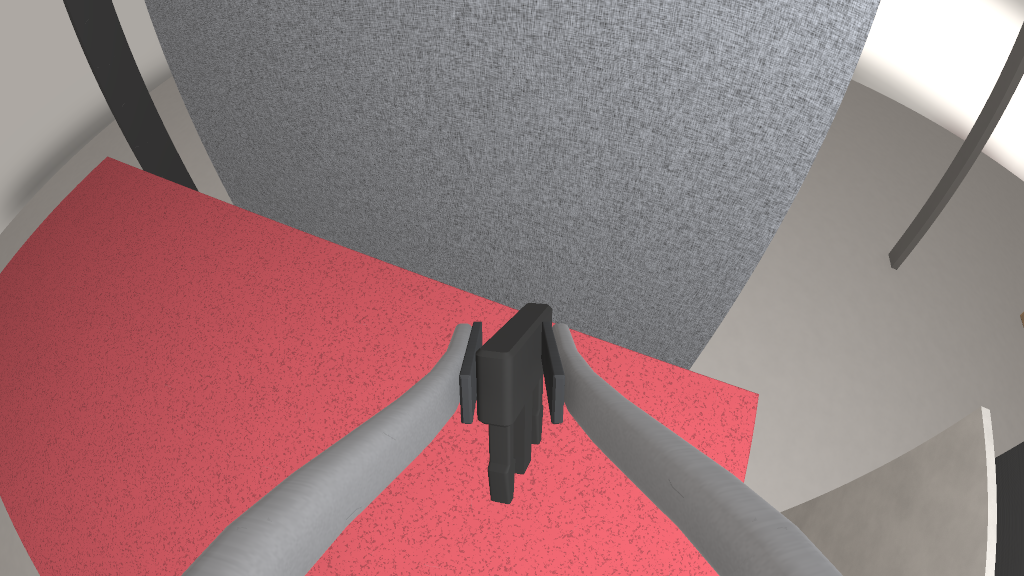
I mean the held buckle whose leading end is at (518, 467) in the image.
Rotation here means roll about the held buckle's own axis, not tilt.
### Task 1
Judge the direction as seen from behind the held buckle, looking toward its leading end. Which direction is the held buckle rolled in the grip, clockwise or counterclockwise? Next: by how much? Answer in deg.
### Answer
Clockwise, 17°
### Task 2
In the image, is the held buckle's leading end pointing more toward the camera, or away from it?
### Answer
Away
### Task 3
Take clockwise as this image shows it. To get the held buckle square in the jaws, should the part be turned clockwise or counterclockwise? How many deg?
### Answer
Counterclockwise, 17°
